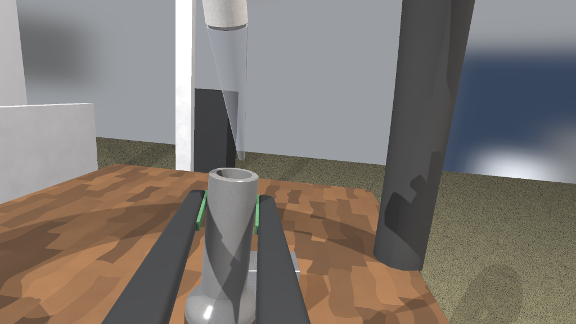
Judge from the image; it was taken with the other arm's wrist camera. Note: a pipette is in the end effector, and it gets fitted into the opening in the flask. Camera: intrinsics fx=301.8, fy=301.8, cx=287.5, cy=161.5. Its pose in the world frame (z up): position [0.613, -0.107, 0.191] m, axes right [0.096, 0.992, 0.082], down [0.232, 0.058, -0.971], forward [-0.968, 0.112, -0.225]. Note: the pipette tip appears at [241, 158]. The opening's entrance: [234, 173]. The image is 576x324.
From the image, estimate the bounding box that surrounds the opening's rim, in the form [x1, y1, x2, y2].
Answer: [216, 169, 251, 178]
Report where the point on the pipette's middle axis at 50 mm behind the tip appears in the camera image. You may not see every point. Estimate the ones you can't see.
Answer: [226, 18]
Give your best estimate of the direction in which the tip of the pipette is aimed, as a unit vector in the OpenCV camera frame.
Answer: [0.00, 0.80, 0.60]
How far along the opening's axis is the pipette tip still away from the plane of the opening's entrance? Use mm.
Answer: 6 mm
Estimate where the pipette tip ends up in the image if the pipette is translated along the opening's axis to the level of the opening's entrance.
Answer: [240, 173]
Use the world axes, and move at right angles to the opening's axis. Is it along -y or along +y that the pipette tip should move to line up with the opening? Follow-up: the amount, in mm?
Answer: -y, 2 mm
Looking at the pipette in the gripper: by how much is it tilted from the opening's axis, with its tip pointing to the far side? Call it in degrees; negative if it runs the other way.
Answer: 24
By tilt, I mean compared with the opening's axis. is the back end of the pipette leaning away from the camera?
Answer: no
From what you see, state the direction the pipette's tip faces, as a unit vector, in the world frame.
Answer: [-0.40, 0.11, -0.91]
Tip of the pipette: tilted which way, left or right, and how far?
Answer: 10° to the right
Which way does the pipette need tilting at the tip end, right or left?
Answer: Left
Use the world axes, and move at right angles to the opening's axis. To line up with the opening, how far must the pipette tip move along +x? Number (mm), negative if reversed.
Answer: 1
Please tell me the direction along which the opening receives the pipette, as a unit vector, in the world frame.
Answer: [0.01, -0.04, -1.00]
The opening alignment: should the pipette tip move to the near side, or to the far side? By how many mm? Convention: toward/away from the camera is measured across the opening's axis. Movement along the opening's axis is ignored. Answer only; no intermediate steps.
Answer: Near side, 1 mm
